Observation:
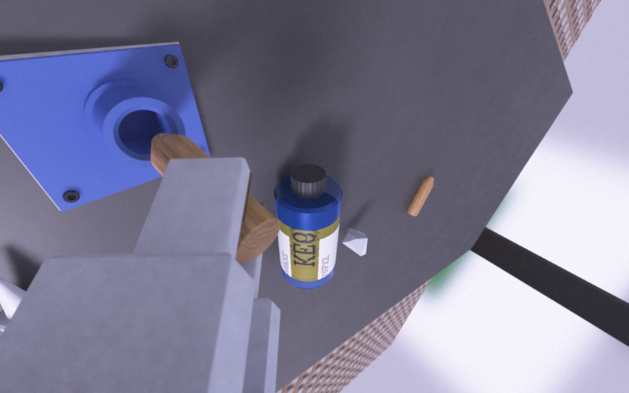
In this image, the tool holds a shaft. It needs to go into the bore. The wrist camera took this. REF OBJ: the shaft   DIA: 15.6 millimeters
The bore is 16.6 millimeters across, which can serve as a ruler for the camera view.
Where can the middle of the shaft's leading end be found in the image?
(161, 141)
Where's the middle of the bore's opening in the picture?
(148, 134)
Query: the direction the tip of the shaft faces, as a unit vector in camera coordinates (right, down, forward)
[-0.72, -0.58, 0.39]
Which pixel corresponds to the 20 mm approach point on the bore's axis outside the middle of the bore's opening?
(168, 154)
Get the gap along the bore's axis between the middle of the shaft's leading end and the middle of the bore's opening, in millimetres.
2.0
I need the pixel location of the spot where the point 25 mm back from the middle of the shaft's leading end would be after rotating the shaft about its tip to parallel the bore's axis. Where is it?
(189, 168)
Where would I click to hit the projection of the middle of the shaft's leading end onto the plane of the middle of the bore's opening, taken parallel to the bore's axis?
(159, 139)
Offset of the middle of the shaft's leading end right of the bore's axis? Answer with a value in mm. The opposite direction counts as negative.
2.9
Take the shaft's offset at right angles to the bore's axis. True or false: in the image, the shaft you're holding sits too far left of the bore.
False
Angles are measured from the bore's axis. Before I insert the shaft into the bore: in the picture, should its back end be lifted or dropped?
Lifted
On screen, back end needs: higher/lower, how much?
Higher, 12.1°
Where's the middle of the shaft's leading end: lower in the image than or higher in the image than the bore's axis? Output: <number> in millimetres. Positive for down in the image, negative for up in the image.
3.1
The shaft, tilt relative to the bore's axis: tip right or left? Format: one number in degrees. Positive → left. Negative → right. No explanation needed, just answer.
4.0
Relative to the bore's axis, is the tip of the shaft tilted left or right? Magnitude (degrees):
4.0° left
